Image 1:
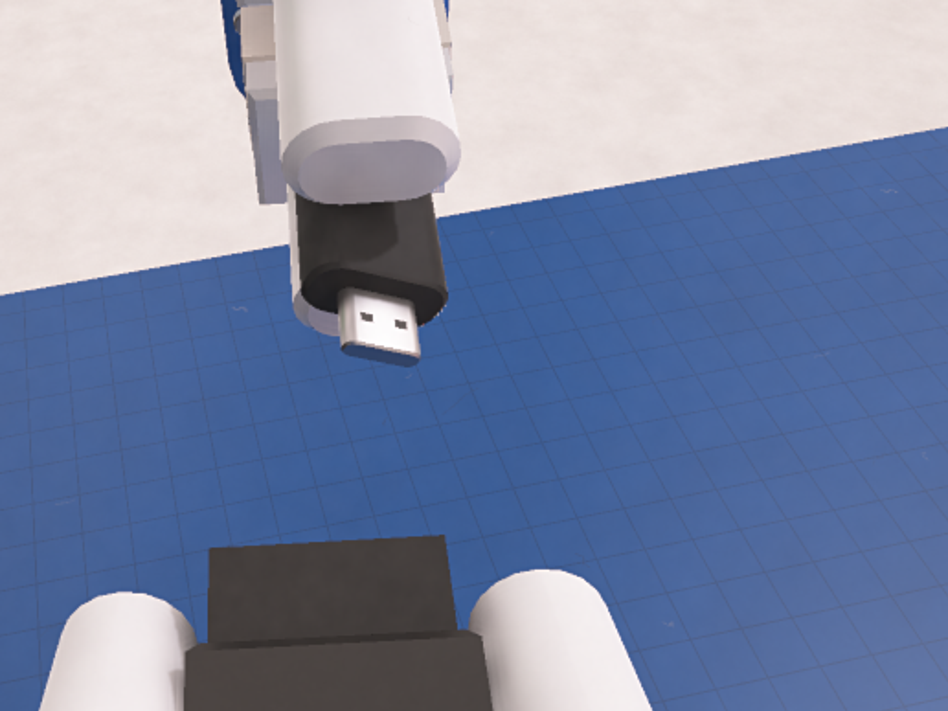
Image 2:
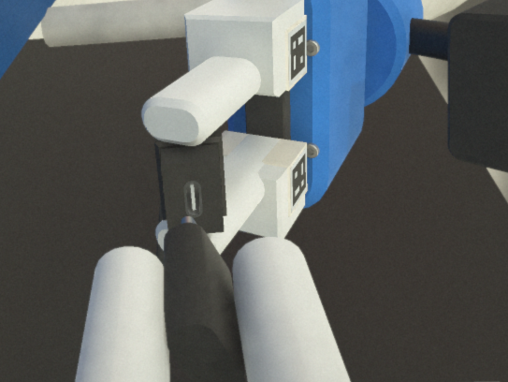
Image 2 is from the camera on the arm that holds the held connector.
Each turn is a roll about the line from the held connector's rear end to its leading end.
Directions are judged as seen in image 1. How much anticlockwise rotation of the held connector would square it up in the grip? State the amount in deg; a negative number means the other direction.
24
